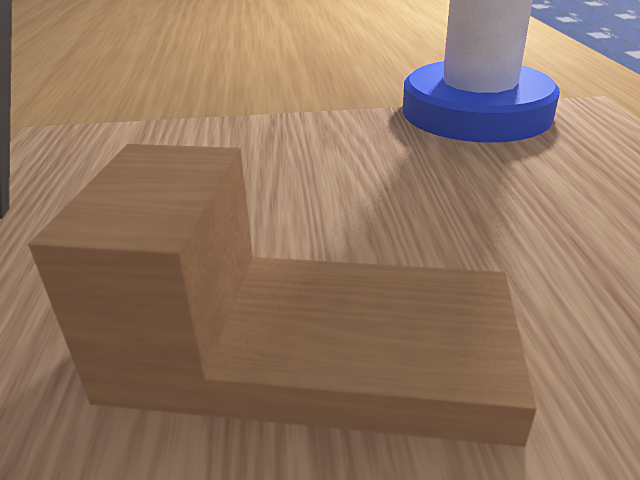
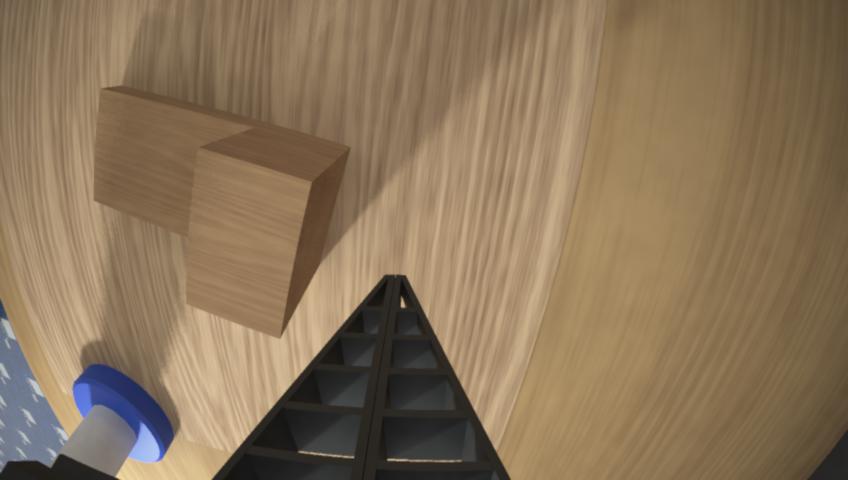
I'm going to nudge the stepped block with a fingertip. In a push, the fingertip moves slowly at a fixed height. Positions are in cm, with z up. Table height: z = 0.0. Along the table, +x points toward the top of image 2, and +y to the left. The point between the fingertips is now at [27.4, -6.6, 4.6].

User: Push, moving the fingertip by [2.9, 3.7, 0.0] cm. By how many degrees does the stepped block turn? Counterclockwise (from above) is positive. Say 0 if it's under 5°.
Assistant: 12

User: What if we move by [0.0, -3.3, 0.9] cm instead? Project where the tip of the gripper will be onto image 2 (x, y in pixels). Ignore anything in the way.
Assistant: [499, 296]
